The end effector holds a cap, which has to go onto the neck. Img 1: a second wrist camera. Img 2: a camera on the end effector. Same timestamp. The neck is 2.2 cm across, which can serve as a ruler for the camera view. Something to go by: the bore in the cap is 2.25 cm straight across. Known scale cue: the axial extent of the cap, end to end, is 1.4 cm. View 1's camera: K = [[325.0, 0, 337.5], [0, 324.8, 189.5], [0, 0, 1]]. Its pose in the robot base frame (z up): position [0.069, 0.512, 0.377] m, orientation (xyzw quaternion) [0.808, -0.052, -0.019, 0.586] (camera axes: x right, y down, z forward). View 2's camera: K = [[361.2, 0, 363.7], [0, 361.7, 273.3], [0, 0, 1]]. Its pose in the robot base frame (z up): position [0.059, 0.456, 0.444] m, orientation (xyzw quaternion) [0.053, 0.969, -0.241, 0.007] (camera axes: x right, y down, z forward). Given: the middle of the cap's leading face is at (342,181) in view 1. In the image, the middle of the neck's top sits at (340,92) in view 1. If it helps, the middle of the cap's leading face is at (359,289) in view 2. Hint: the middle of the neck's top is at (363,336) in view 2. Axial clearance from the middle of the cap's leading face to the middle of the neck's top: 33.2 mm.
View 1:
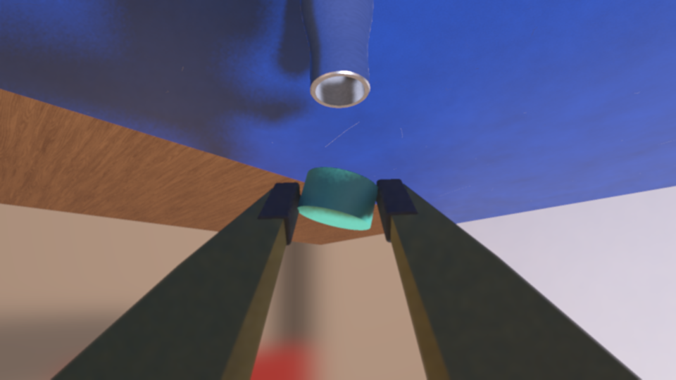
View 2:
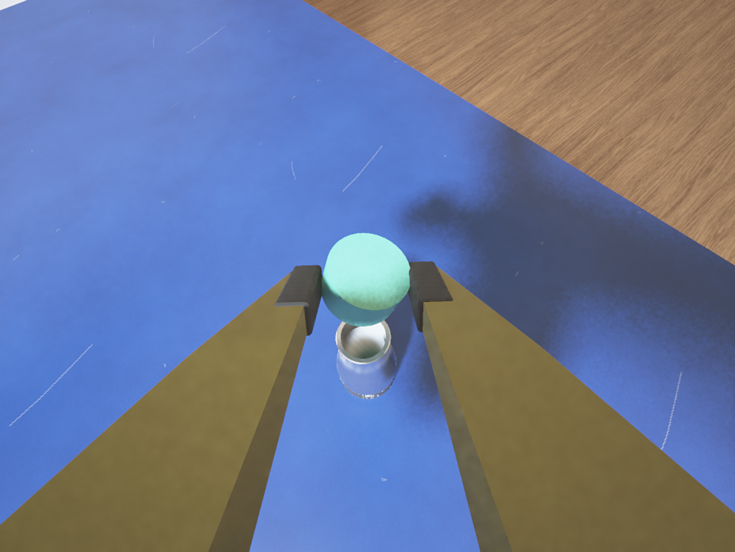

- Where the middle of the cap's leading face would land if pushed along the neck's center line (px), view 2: (363,324)
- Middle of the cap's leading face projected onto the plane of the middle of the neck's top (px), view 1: (339,99)

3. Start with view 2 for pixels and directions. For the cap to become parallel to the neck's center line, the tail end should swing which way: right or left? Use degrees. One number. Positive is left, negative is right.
15

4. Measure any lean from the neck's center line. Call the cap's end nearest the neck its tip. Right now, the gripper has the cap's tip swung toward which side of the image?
Left
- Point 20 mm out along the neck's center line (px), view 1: (342,141)
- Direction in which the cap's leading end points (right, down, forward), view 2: [-0.23, 0.46, 0.86]

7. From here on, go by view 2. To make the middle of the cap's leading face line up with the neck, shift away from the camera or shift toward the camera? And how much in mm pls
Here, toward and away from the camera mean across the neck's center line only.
4.7 mm toward

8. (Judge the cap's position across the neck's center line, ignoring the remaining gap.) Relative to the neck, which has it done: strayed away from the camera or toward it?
away
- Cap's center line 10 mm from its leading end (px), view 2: (367,275)
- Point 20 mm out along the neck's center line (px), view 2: (360,318)
